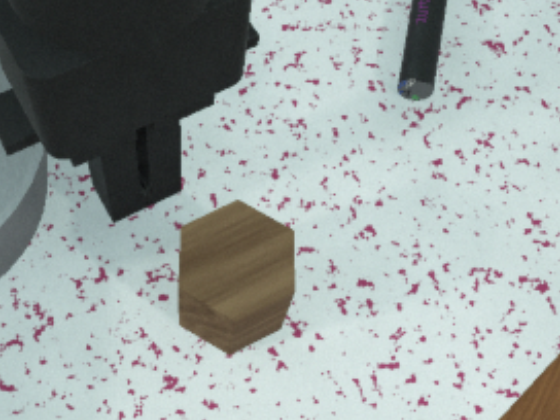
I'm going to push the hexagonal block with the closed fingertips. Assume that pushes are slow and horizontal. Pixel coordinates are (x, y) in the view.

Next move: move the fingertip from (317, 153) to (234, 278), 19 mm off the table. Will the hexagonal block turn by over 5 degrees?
No
